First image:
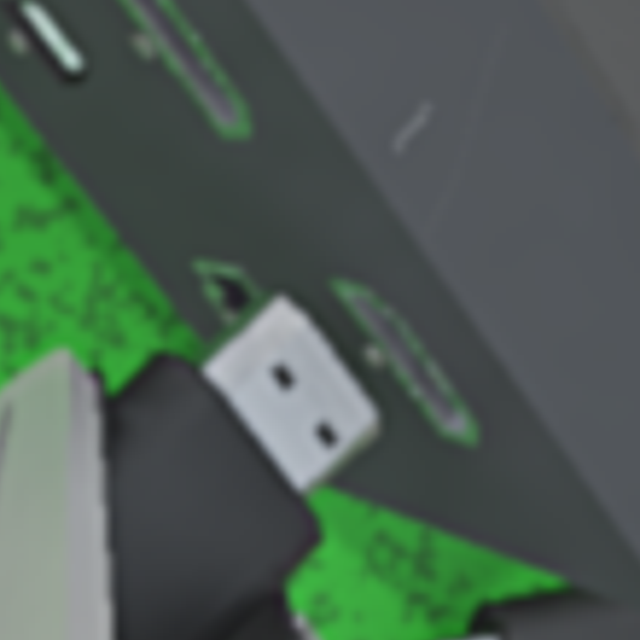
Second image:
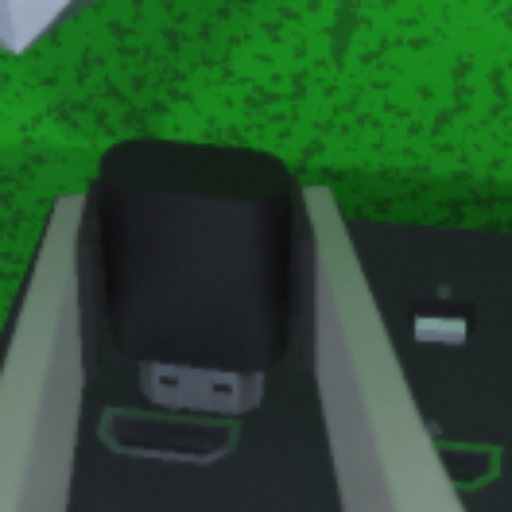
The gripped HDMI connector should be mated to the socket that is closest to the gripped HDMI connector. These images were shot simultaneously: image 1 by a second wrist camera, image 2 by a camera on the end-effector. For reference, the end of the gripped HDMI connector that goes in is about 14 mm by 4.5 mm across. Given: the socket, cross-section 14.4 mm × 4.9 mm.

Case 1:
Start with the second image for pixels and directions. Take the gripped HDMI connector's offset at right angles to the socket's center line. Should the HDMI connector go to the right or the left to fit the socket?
It should go to the left.

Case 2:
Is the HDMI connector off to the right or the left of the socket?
It's off to the right.

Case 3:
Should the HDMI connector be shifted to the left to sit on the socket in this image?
Yes

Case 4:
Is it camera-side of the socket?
No.

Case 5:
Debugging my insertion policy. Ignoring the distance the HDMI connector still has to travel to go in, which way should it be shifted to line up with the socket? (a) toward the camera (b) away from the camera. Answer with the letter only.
a
